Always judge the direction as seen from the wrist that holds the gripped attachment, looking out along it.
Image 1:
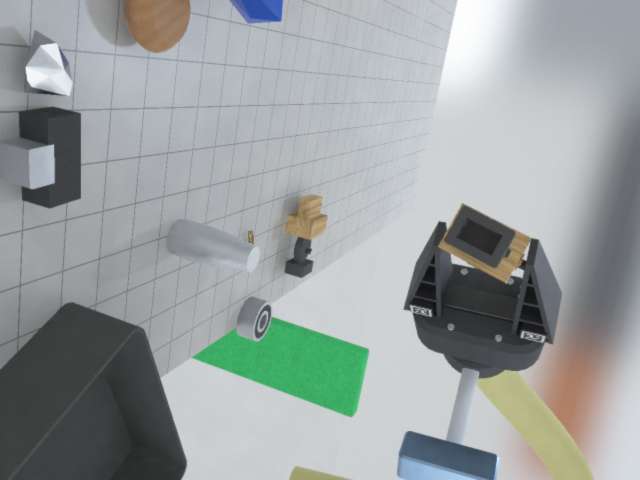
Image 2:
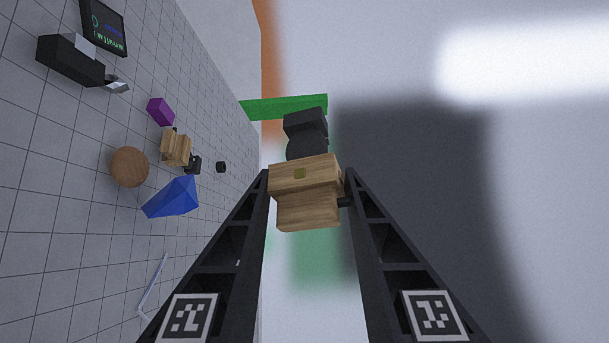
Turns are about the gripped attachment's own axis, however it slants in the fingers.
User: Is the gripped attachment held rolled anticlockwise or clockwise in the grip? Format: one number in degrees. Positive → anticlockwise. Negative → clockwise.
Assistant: 17
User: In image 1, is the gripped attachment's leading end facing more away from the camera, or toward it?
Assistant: toward
